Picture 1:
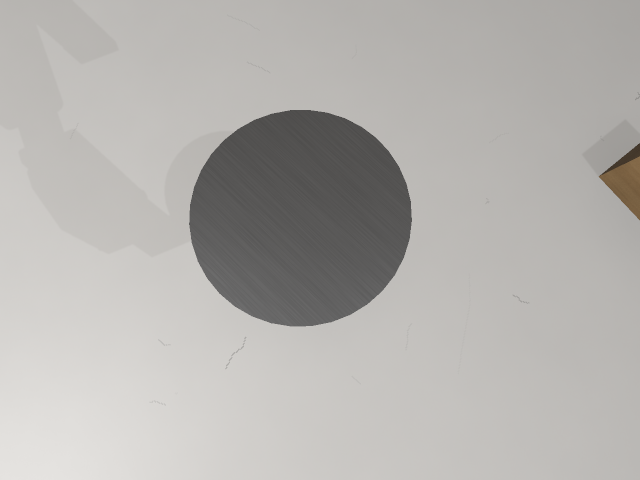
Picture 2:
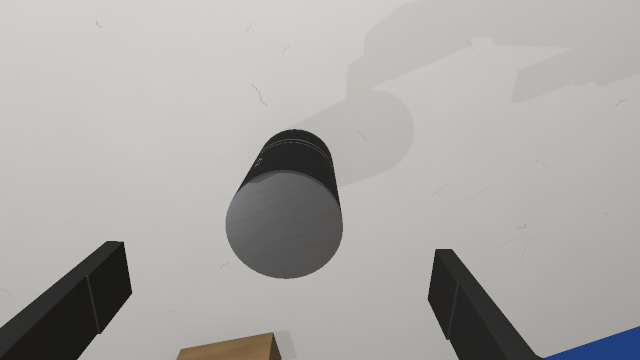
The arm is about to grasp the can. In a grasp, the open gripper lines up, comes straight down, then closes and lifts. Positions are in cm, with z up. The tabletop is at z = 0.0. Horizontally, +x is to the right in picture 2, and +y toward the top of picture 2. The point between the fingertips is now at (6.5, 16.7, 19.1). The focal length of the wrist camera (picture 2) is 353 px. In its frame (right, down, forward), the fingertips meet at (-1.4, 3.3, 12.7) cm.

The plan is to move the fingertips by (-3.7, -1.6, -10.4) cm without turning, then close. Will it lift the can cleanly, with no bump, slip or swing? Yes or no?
No

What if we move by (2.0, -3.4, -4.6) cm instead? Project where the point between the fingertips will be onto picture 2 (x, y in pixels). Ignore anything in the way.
(330, 276)

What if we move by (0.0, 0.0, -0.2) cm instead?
(281, 267)

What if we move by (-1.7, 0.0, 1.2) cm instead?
(226, 293)

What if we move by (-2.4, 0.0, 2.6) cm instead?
(190, 323)
